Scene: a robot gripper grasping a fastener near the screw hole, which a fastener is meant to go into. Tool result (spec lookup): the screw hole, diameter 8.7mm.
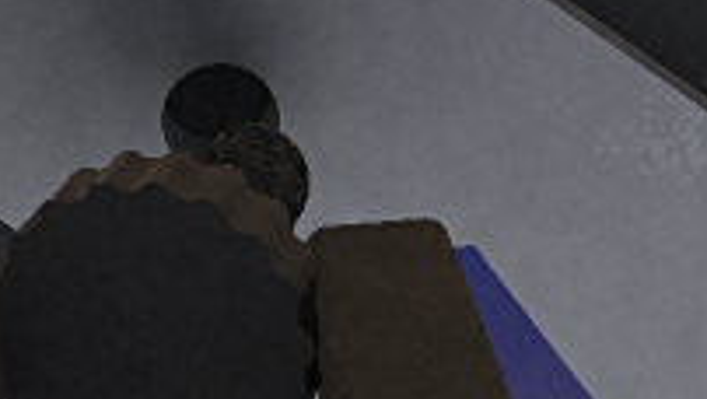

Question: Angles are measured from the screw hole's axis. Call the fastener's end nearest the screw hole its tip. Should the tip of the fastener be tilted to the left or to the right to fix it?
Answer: The tip should be tilted to the left.
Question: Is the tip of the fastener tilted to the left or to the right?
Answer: The tip is tilted to the right.
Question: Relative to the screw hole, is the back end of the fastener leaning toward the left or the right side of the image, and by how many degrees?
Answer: Toward the left side, 16 degrees
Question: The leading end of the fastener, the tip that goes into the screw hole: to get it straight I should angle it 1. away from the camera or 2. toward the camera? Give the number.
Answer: 2
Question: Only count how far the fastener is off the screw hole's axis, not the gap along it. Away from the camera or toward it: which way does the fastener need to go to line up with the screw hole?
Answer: toward
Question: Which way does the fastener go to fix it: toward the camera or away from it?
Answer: Toward the camera, 1.4 mm.
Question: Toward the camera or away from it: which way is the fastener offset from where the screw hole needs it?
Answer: Away
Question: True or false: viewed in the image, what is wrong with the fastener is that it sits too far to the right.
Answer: True
